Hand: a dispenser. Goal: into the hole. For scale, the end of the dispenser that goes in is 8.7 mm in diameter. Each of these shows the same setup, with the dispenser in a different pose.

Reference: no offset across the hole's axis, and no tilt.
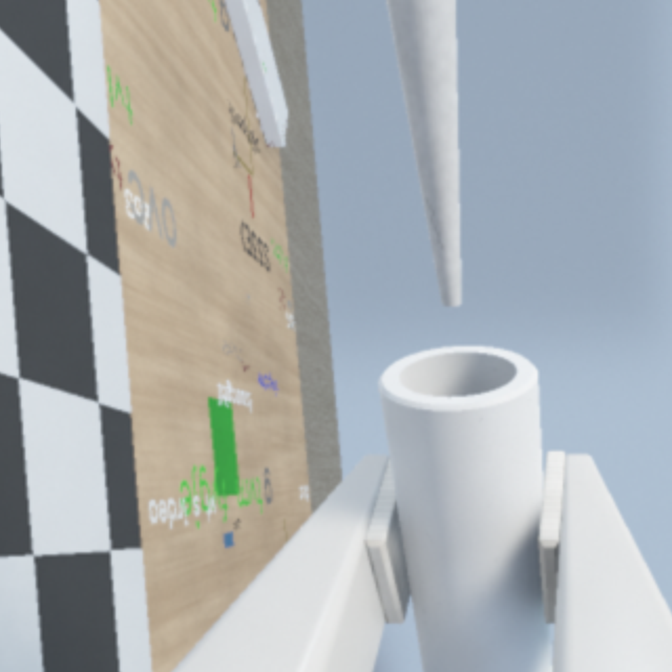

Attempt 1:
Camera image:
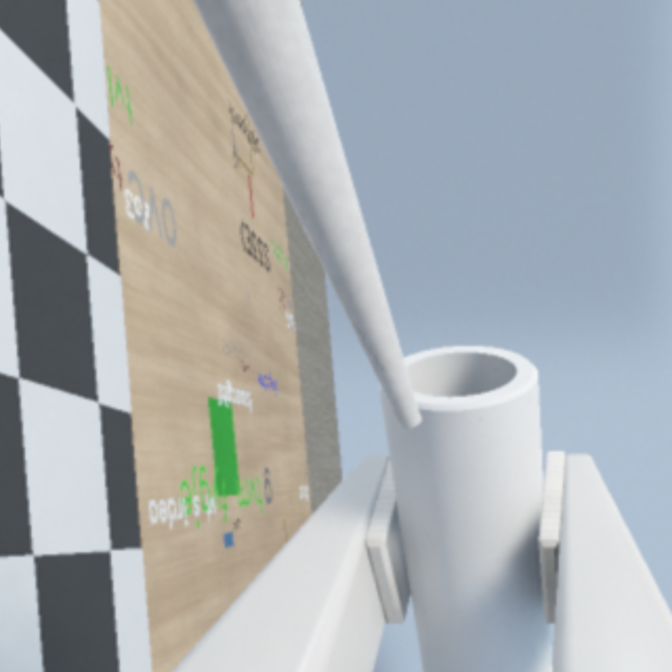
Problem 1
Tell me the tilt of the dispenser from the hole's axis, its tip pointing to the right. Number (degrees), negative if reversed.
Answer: 12
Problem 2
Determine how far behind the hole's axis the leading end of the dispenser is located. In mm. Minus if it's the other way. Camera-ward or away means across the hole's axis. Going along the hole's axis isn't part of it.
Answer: -12.7

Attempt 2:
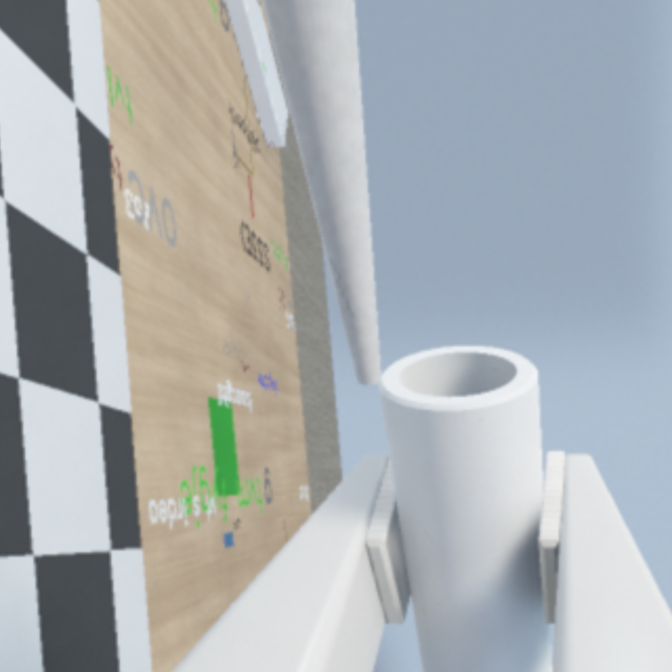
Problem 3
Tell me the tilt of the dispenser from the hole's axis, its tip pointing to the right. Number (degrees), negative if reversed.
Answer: 0
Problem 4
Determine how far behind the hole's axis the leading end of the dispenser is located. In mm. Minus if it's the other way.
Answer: -15.4

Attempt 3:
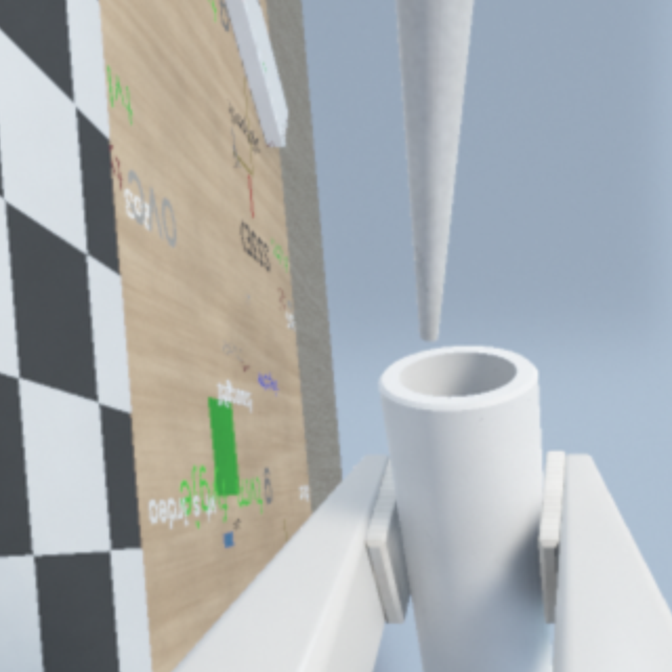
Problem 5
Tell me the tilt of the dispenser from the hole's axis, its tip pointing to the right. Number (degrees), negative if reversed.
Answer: -7
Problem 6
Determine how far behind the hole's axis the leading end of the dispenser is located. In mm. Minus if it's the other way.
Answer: 4.9

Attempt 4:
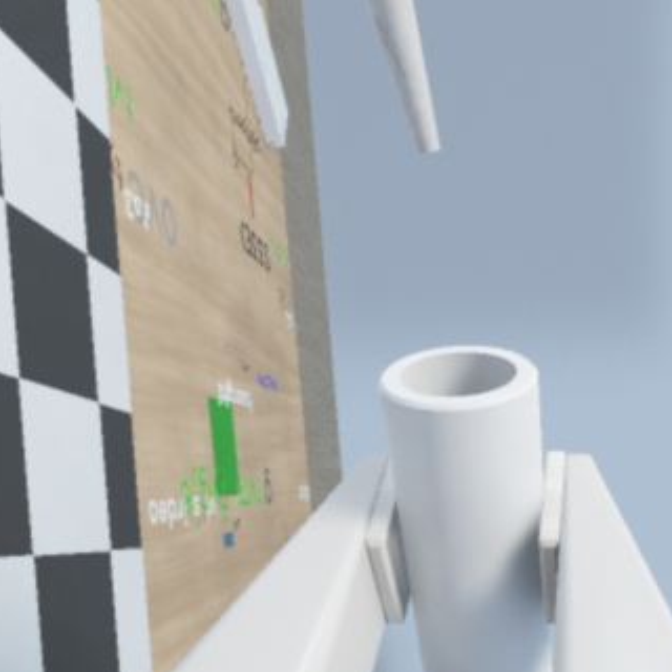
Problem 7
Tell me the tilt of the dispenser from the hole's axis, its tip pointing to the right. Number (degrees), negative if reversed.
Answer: 9
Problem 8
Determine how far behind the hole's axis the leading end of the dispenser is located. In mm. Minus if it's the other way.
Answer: -4.6
